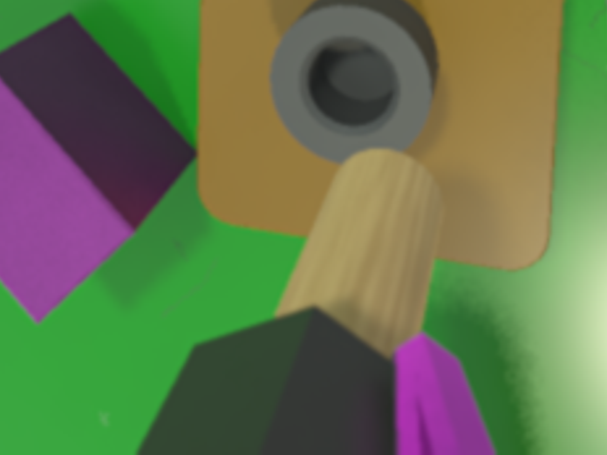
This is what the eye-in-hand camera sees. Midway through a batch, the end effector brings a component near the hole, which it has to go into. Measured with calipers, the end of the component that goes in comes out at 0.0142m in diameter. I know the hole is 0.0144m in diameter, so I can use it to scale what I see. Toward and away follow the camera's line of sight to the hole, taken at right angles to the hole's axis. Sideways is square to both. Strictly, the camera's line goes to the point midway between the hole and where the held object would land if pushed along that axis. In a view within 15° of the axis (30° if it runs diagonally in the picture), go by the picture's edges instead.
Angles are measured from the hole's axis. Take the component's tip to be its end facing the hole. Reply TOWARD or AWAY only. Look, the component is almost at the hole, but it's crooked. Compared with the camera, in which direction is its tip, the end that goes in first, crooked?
TOWARD
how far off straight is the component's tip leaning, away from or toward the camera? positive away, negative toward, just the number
-4.8°
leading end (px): (386, 201)
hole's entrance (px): (348, 86)
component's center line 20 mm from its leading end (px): (354, 305)
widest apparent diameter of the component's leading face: 116 px
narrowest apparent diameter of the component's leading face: 98 px
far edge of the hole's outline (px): (333, 124)
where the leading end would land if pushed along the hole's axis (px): (415, 108)
